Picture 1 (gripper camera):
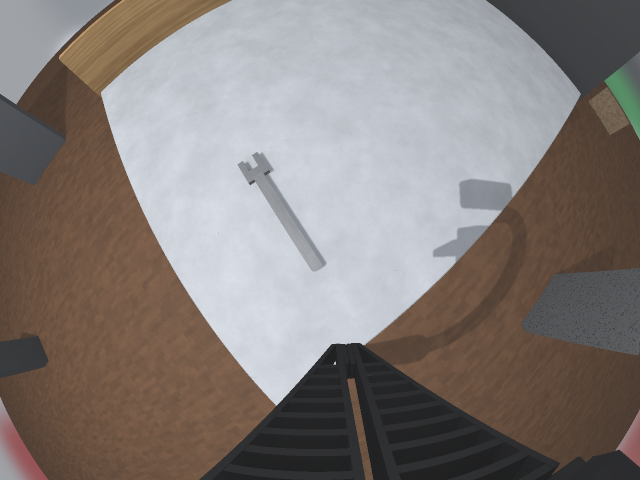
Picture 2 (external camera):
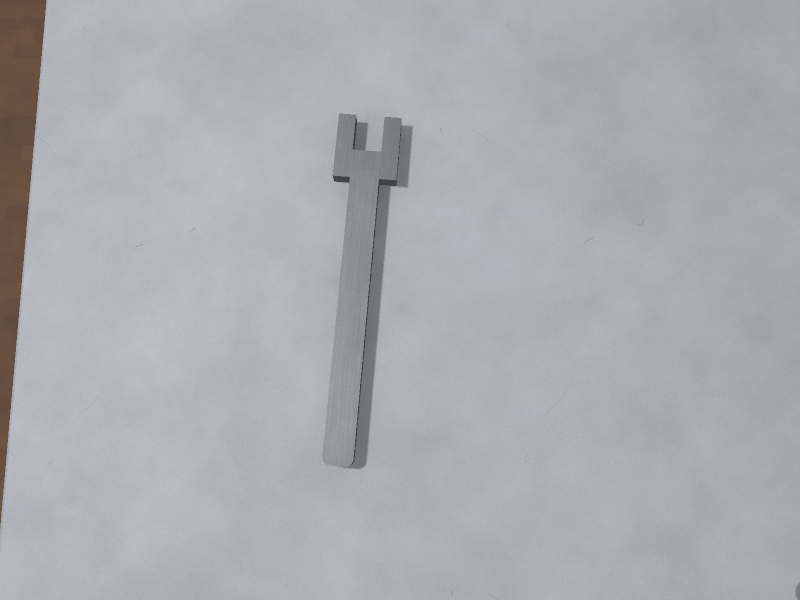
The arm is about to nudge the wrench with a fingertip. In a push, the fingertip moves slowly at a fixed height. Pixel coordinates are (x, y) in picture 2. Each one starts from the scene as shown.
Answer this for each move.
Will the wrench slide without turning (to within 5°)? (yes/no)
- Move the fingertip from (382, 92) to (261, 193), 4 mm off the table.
no
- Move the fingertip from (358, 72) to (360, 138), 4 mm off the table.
yes
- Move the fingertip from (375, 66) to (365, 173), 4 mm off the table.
yes
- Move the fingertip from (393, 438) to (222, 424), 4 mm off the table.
no
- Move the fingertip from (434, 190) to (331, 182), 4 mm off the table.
no
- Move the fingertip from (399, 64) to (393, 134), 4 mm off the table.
yes
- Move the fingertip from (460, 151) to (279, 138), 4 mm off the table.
no
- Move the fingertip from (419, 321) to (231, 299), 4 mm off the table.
no
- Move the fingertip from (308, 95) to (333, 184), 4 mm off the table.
yes
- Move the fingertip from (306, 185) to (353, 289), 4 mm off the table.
yes
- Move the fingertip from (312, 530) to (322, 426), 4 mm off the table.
yes
